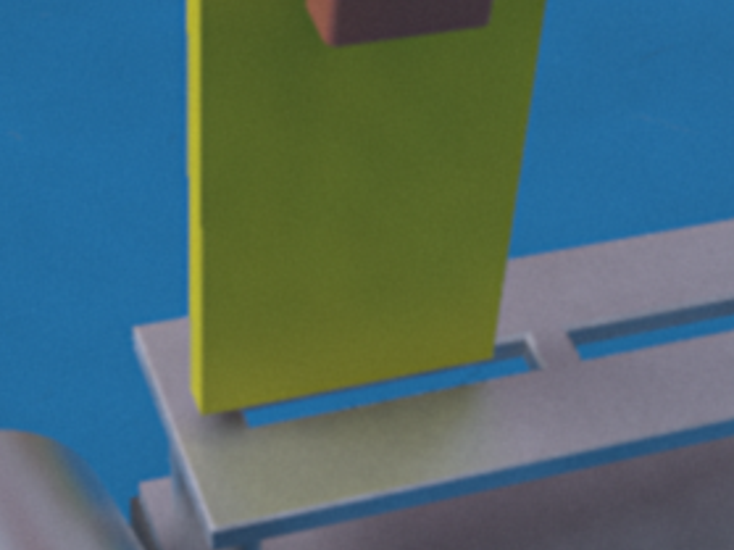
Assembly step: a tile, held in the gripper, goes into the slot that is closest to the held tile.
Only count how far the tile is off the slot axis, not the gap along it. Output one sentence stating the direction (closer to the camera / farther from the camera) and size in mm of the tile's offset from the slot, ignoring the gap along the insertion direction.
The tile is 2 mm closer to the camera.
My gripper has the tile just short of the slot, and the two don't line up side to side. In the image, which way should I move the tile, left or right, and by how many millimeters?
Right, 6 mm
